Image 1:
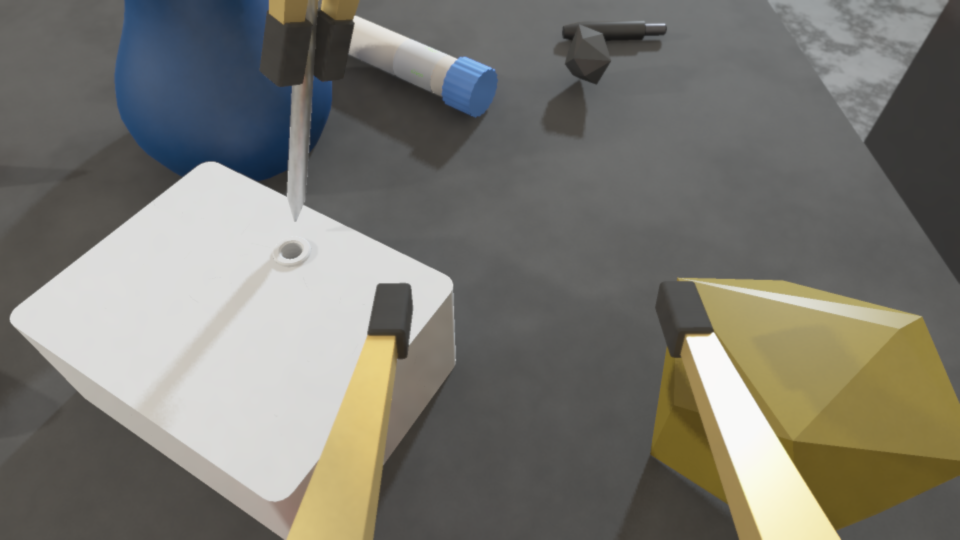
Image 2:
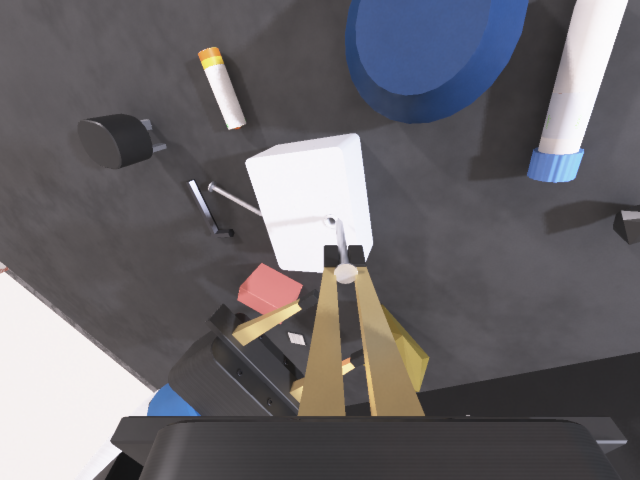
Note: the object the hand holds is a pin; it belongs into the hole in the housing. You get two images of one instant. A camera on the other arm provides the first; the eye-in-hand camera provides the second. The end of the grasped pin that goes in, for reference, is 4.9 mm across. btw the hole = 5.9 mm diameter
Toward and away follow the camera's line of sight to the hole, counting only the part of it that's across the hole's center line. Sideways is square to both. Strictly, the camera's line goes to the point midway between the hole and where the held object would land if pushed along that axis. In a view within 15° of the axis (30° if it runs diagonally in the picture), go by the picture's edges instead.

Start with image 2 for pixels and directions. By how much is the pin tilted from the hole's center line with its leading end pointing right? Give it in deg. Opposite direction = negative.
-16
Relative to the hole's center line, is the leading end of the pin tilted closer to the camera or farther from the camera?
Farther
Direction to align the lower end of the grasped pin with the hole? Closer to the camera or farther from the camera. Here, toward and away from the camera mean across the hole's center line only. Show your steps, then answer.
Image 2: leading end at [338, 218], hole at [331, 221]
Image 1: leading end at [295, 221], hole at [291, 249]
Let g be the gap along the axis, d the offset away from image 2's camera, and s the offset to the right in image 2
s ≈ 2.6 mm
In image 2 it looks -4.5 mm out along the axis: 0.56 g + 0.83 d - 0.01 s = -4.5
In image 1 it looks 7.1 mm out along the axis: 0.68 g - 0.73 d - 0.08 s = 7.1
Solving: g = 2.9 mm, d = -7.3 mm
Answer: Farther
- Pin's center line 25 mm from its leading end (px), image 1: [299, 136]
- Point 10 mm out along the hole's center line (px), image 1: [282, 224]
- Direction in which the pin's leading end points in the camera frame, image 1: [-0.20, 0.83, 0.53]
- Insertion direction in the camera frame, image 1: [-0.01, 0.62, 0.78]
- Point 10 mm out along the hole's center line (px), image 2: [325, 229]
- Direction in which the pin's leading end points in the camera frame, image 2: [0.00, -0.47, 0.88]
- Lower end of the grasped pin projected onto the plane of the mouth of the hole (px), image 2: [339, 216]
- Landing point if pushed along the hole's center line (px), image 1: [297, 228]
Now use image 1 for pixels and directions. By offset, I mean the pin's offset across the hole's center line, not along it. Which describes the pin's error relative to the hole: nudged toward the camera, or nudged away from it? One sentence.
It's nudged away from the camera.
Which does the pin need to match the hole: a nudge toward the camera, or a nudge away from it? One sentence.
It needs a nudge toward the camera.
